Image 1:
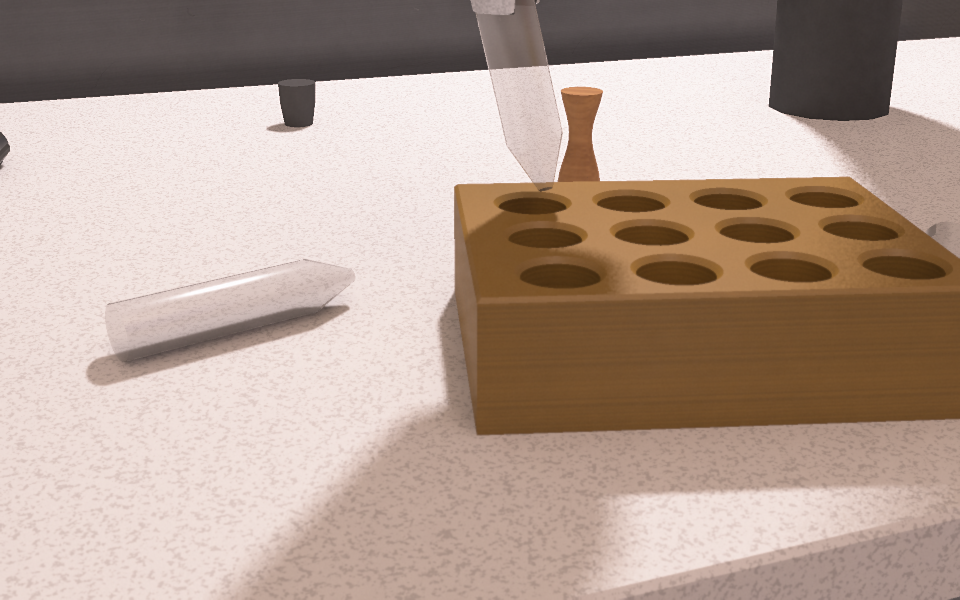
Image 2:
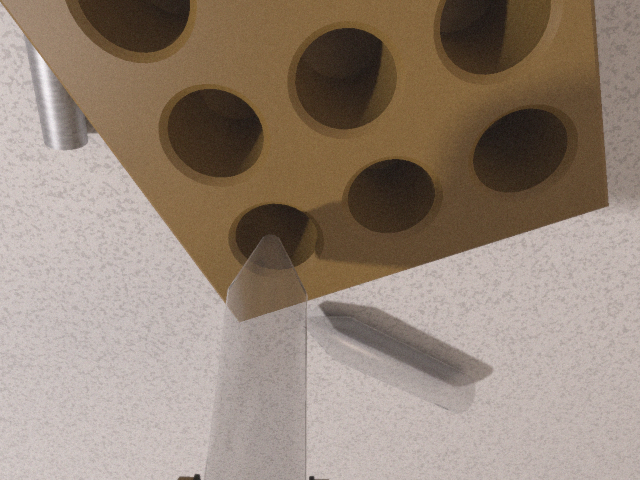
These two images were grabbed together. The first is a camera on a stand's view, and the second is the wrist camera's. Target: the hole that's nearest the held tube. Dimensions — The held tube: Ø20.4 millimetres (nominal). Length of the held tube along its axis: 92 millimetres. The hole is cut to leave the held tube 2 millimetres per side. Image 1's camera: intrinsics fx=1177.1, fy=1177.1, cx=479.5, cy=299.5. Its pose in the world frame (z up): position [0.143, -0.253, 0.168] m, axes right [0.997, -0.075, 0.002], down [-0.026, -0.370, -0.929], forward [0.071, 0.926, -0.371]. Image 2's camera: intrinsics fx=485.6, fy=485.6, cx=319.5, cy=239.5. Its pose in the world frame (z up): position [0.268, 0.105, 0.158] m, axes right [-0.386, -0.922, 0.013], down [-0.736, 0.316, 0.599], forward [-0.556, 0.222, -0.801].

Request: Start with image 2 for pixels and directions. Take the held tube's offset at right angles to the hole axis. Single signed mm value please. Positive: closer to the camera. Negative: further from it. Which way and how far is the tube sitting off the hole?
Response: 4.3
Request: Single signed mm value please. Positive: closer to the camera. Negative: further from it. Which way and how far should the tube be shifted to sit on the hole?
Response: -4.3
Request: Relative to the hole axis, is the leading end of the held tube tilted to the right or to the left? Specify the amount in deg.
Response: left, 2°
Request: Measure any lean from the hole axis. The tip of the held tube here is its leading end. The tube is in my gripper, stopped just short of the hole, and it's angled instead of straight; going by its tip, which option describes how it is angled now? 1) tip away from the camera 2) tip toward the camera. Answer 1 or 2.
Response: 2
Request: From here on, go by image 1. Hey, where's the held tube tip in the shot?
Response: (545, 189)
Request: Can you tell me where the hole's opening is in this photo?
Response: (532, 202)
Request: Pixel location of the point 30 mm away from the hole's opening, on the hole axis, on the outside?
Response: (534, 119)
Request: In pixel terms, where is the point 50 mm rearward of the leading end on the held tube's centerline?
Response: (514, 49)
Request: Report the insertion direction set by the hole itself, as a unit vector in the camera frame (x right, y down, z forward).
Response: [0.00, 0.93, 0.37]
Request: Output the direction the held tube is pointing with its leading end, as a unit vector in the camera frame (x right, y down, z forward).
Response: [0.23, 0.93, 0.29]
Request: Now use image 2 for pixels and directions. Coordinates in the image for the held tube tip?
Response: (271, 240)
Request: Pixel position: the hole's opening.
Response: (276, 242)
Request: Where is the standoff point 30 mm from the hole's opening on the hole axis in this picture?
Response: (269, 315)
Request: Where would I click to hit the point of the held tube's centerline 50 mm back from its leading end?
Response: (259, 420)
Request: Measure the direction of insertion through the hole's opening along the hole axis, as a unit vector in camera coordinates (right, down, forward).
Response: [-0.01, -0.60, 0.80]
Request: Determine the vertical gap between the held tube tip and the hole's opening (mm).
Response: 5.1 mm
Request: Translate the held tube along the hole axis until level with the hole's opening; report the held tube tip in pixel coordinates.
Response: (272, 229)
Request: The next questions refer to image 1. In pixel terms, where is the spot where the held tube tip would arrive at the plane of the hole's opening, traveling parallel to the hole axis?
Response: (545, 202)
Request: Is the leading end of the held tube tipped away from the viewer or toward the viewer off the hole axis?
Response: toward
